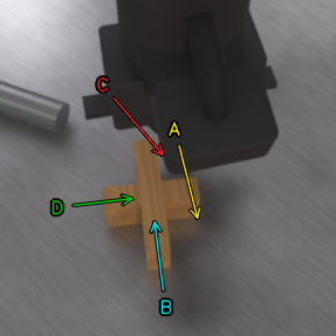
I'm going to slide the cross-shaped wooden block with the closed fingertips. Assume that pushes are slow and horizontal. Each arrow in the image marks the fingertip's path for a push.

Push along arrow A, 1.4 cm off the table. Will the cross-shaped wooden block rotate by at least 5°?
Yes
